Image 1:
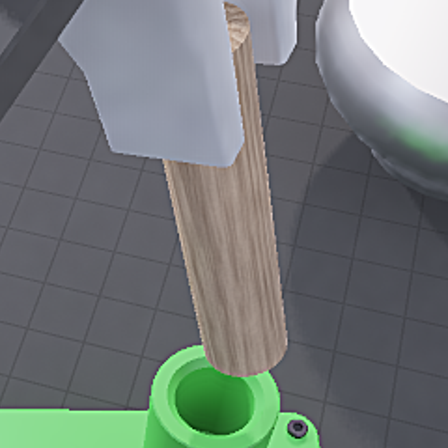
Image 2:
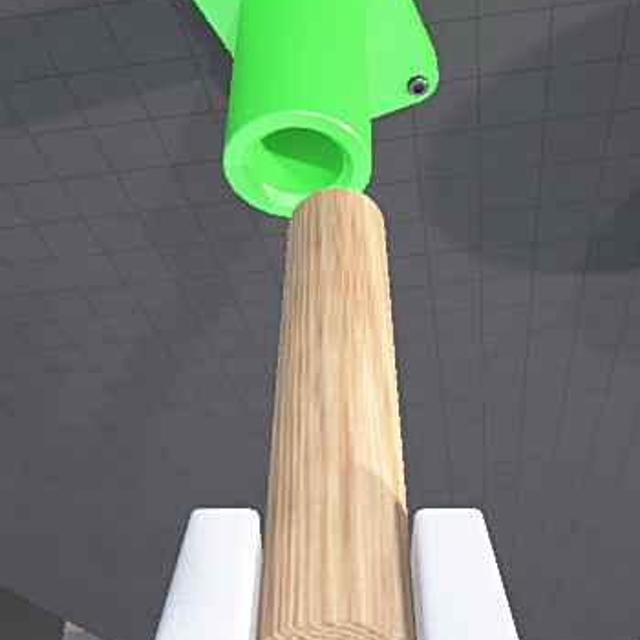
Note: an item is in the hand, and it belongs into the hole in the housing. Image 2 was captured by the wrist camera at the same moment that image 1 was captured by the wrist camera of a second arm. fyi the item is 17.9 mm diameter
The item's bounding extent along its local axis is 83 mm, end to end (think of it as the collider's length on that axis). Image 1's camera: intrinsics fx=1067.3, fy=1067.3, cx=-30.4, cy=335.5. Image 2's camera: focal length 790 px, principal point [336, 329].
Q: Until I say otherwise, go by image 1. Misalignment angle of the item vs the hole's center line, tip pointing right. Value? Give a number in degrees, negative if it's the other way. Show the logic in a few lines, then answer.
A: Tip at [244, 344]
50 mm back along its center line: [217, 179]
If it were straight, that would be at [285, 195]
The difference has a component of 70.5 px left
At about 5.6 px/mm, that's 70.5 / 5.6 = 12.6 mm
Its rear end leans asin(12.6 / 50) = 15° that way, so its tip points right
So: 15
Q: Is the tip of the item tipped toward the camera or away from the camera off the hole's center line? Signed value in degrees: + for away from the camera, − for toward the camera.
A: -2
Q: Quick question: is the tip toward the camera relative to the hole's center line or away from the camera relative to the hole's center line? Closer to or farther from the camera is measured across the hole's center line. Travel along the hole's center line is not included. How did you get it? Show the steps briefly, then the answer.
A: Image 1: tip at [244, 344], hole at [215, 396]
Image 2: tip at [336, 228], hole at [297, 169]
Let g be the gap along the axis, d the offset away from image 1's camera, and s the offset to the right in image 1
s ≈ 3.2 mm
In image 1 it looks 12.8 mm out along the axis: 0.51 g + 0.86 d - 0.01 s = 12.8
In image 2 it looks 10.5 mm out along the axis: 0.71 g - 0.15 d + 0.69 s = 10.5
Solving: g = 13.2 mm, d = 7.1 mm
So: away
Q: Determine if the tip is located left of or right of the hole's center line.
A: right
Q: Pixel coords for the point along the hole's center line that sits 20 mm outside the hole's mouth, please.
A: [227, 350]
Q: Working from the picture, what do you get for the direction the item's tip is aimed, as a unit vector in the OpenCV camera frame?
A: [0.29, 0.62, 0.73]
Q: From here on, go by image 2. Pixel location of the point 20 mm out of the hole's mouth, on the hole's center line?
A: [294, 249]
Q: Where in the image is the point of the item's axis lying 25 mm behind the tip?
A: [336, 315]
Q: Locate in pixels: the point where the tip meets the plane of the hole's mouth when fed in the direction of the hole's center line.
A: [336, 177]
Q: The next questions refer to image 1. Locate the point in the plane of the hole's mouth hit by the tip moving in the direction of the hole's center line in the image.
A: [236, 374]
